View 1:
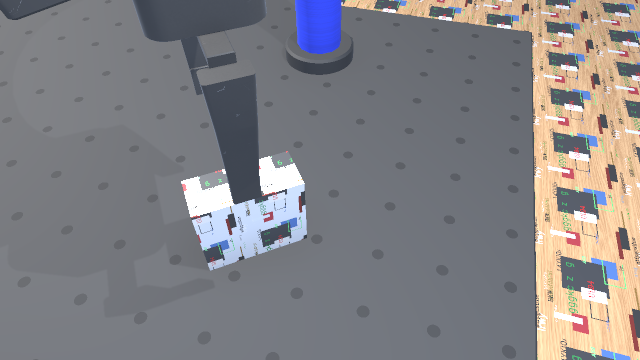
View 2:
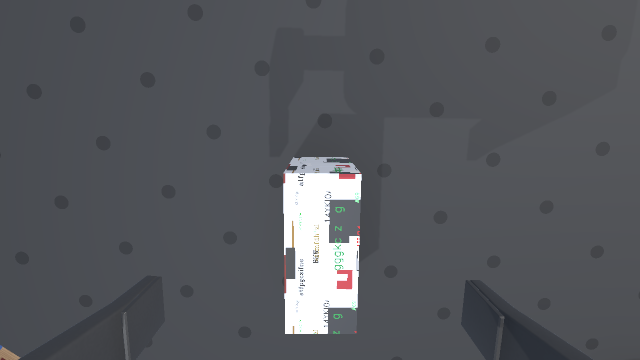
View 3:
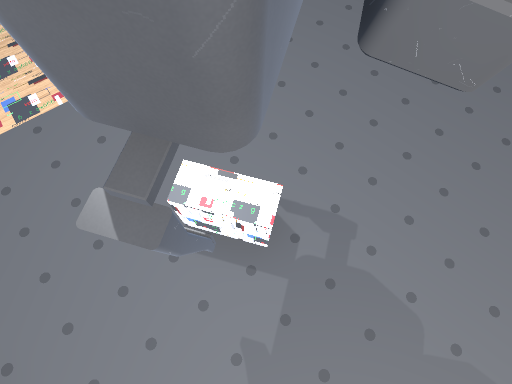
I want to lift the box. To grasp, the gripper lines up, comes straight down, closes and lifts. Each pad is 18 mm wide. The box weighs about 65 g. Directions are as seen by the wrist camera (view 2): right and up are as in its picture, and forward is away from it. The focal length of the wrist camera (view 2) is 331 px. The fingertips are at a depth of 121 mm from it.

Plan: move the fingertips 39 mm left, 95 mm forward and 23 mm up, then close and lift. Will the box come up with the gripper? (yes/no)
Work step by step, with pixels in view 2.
Open fingertips: (172, 211) and (340, 213)
Their height above the table: 30 mm
Way in: a finger hits the box at (349, 222).
Answer: no

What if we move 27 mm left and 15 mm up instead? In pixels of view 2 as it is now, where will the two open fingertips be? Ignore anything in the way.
(89, 258) and (389, 262)

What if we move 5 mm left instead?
(148, 298) and (447, 302)

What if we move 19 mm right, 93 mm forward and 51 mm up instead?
(260, 168) and (429, 171)

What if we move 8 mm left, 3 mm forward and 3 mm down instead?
(145, 304) and (438, 308)

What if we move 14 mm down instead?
(163, 338) and (462, 341)
